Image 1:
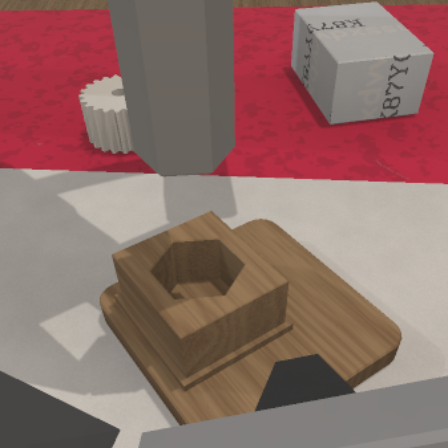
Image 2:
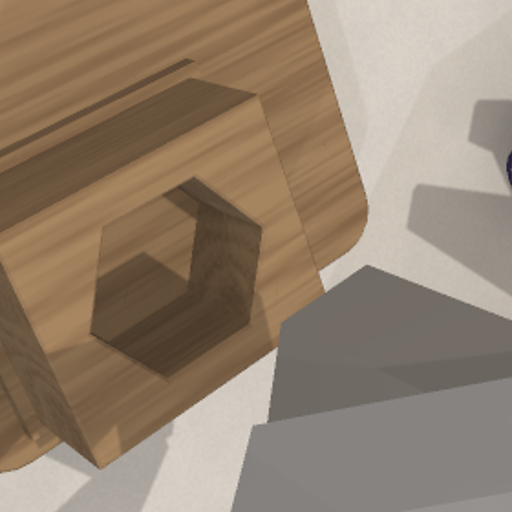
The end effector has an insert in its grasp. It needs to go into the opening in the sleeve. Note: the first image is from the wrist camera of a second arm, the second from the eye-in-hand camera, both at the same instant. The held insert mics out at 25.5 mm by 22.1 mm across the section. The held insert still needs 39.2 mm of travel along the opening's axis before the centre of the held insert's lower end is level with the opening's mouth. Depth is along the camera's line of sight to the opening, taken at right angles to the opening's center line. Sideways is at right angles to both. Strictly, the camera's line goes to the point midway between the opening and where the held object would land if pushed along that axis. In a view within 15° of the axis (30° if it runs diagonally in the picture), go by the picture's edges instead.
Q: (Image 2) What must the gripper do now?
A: It's lined up and straight, so guide it straight in.
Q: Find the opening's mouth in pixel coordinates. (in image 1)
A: (197, 266)
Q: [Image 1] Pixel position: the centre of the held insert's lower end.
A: (185, 153)
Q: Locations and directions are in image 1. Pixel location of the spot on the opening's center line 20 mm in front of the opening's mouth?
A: (193, 215)
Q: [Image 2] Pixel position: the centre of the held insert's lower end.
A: (344, 366)
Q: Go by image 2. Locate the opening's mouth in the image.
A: (182, 279)
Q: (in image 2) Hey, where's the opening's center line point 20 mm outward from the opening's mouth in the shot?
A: (261, 317)
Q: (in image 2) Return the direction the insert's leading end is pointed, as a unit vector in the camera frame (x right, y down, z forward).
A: [-0.68, -0.18, 0.71]
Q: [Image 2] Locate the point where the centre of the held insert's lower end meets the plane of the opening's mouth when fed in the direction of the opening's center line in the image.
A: (176, 283)
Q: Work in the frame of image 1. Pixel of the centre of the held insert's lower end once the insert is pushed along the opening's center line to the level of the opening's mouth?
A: (195, 264)
